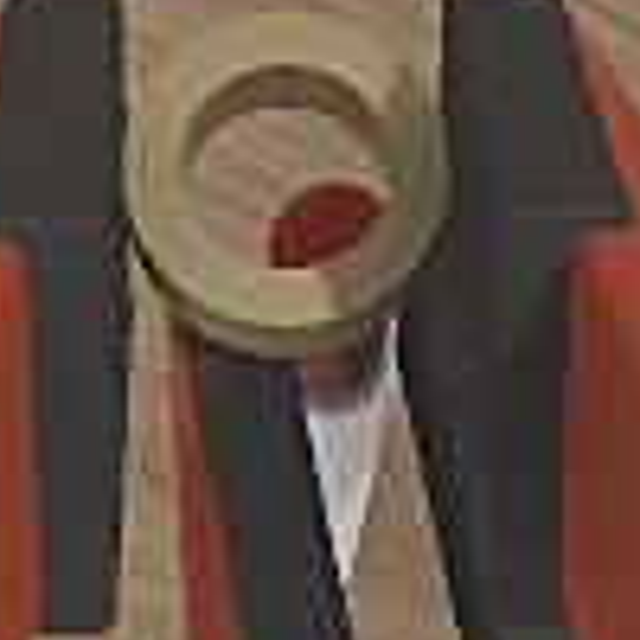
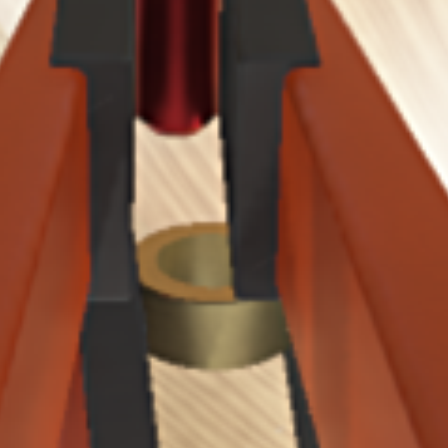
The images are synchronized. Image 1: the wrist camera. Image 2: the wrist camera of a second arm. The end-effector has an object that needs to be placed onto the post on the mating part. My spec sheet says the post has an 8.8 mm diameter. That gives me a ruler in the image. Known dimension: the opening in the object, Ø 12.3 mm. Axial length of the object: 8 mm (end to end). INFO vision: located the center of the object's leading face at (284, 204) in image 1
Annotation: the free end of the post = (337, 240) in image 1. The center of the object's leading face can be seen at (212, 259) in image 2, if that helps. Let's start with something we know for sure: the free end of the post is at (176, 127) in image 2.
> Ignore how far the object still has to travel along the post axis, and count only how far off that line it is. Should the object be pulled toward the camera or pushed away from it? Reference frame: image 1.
pushed

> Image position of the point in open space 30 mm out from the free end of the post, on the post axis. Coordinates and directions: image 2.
(174, 378)

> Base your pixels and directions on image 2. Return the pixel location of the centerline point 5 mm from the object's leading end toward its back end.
(211, 301)

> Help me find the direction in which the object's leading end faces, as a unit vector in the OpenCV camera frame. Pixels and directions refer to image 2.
[0.00, -0.95, -0.30]

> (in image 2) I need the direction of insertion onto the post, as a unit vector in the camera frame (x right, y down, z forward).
[0.00, -0.95, -0.30]

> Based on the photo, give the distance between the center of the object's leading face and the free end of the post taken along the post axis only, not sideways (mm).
14.9

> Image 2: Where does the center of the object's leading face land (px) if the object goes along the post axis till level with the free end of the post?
(214, 131)

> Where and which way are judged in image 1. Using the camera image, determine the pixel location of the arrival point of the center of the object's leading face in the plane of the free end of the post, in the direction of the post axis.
(281, 268)
